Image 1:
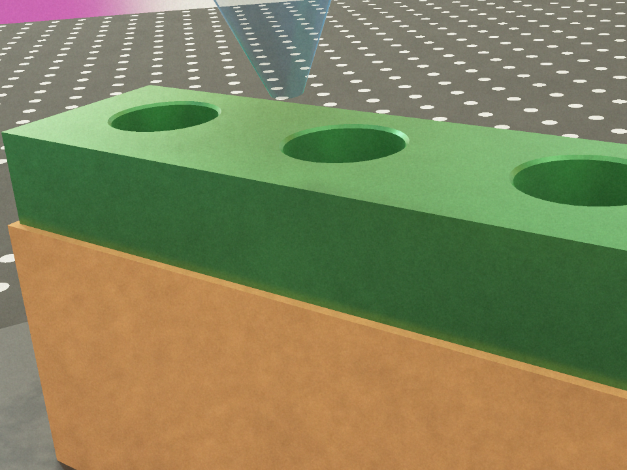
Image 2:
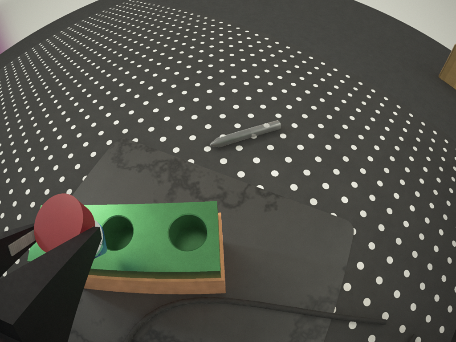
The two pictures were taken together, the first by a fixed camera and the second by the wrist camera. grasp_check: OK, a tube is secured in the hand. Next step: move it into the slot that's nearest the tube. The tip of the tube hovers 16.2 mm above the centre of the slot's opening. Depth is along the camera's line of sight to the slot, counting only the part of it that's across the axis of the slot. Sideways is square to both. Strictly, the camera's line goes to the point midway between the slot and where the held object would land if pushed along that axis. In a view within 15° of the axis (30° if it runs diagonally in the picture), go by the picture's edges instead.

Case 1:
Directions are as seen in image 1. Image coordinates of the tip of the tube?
[287, 93]
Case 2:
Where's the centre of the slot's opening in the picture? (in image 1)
[343, 142]
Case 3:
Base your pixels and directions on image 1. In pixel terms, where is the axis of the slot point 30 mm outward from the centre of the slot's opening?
[338, 12]
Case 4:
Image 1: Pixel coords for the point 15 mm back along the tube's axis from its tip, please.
[278, 23]
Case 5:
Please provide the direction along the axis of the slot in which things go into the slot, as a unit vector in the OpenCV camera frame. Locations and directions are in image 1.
[0.06, 0.92, 0.40]
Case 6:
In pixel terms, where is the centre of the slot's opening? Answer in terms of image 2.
[115, 232]
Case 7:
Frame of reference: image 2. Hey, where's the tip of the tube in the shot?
[102, 249]
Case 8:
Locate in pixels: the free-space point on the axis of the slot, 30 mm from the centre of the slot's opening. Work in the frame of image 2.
[99, 216]
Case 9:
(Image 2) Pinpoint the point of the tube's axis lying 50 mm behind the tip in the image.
[63, 226]
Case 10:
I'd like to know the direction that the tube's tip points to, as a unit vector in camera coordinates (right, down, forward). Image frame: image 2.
[0.00, 0.49, 0.87]
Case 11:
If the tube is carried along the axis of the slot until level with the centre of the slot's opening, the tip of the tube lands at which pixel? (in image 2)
[111, 256]
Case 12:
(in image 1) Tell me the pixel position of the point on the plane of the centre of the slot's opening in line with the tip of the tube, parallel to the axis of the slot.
[292, 166]
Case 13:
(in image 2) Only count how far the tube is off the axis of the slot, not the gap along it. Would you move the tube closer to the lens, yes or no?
No
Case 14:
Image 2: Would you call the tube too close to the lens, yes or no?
Yes
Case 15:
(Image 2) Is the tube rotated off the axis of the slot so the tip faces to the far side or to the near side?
far side
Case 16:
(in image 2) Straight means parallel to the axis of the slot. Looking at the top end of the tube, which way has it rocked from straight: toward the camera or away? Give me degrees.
Toward the camera, 2°
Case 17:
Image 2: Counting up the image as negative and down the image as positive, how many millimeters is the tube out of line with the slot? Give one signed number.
+17 mm
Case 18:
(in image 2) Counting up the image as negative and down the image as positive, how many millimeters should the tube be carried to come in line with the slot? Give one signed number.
-17 mm
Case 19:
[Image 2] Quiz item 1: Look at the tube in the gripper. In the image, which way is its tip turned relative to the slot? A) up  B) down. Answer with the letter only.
A
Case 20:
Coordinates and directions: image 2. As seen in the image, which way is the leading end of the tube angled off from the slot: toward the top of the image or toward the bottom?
top
